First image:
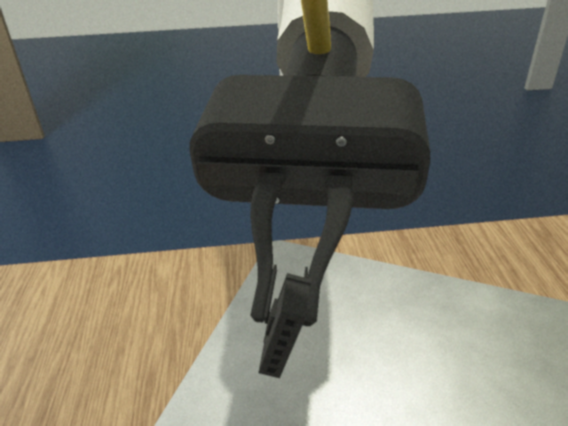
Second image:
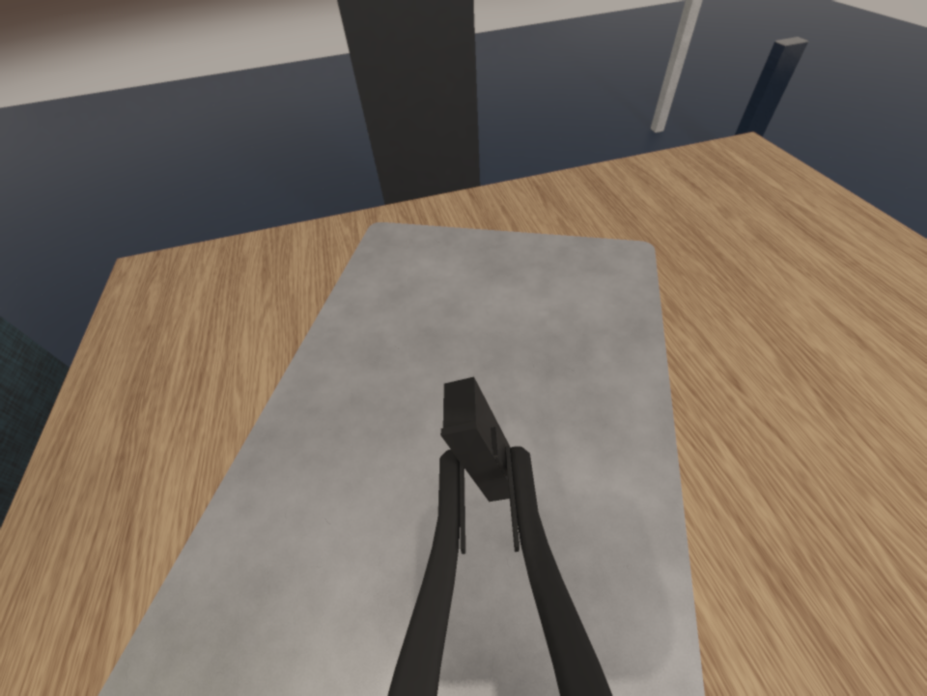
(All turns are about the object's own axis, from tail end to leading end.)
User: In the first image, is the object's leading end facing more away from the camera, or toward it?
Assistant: toward
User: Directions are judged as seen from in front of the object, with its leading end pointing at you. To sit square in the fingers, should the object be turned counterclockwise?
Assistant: yes
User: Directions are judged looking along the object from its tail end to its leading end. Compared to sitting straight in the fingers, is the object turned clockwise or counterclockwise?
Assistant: counterclockwise
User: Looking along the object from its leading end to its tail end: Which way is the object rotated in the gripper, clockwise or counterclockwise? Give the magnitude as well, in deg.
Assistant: clockwise, 15°
